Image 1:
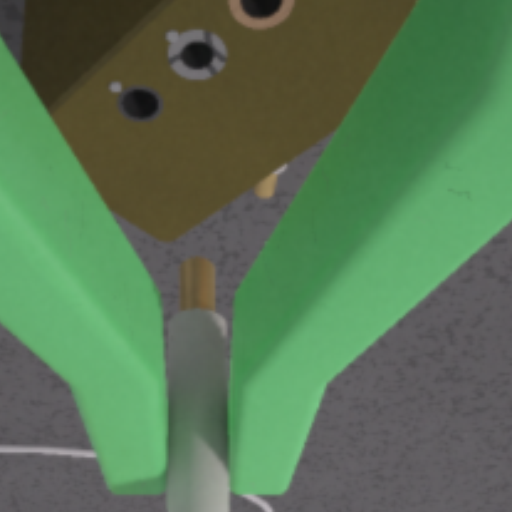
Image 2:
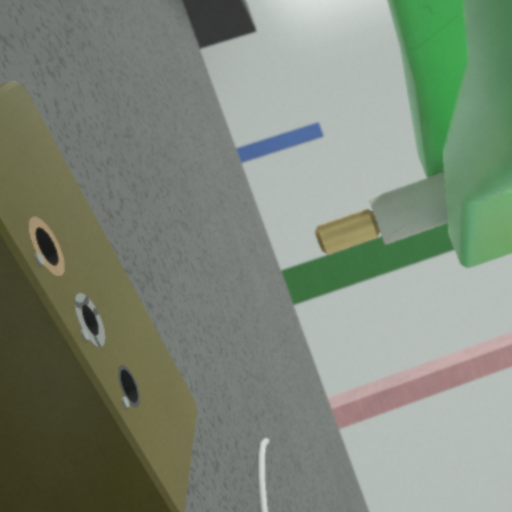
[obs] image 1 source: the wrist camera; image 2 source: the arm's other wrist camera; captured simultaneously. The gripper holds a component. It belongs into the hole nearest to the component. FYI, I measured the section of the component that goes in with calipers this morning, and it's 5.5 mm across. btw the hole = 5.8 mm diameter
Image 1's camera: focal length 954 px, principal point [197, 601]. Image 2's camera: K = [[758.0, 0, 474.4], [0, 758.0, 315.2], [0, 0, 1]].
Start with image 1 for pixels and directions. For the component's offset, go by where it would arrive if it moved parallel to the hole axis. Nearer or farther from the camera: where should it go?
farther
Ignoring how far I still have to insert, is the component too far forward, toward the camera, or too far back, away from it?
It's too far forward.
